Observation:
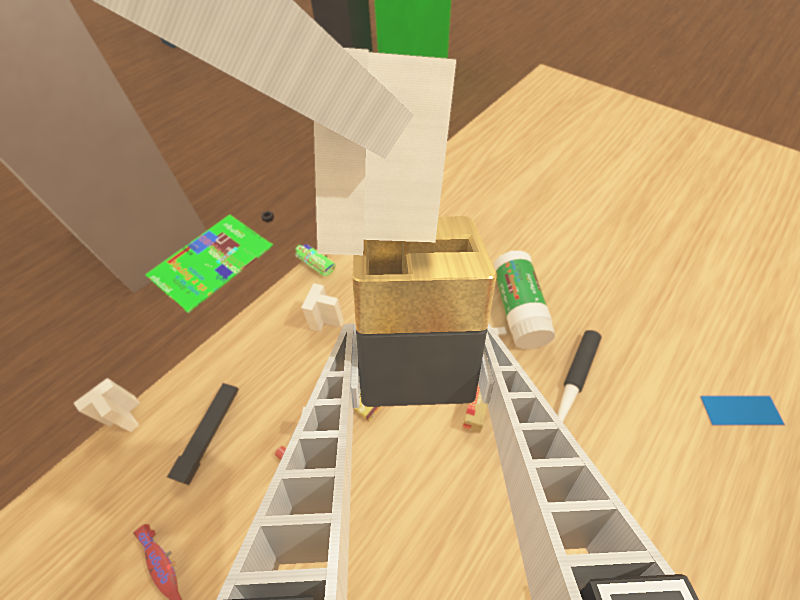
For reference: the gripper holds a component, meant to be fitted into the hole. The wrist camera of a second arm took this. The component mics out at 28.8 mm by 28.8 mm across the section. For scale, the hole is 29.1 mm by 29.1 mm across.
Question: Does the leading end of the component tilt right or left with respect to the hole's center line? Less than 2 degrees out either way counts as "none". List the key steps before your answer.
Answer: Leading end at [378, 234]
30 mm back along its center line: [384, 109]
If it were straight, that would be at [375, 111]
The difference has a component of 8.0 px right
At about 4.47 px/mm, that's 8.0 / 4.47 = 1.8 mm
Its rear end leans asin(1.8 / 30) = 3° that way, so its leading end points left
Answer: Left
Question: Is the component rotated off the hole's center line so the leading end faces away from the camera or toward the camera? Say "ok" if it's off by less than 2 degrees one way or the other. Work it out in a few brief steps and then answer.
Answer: If it were straight, the component would be seen about 63° from end-on
It's seen about 70° from end-on
Its rear end leans 70 - 63 = 7° away from the camera, so its leading end points toward the camera
Answer: Toward
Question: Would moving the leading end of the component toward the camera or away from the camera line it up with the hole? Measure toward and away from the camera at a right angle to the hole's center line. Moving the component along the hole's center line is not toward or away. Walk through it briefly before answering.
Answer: Leading end at [378, 234], hole at [419, 243]
Gap along the axis ≈ 4.4 mm
Pushed straight in, it lands at [379, 249]
Its miss has a component of 6.3 px toward the camera
Scale that way ≈ 1.77 px/mm
Offset = 6.3 / 1.77 = 3.6 mm
Answer: Away
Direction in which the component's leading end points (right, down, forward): [-0.07, 0.88, 0.47]
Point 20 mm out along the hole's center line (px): [422, 171]
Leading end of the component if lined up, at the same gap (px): [419, 229]
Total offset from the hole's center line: 11.4 mm
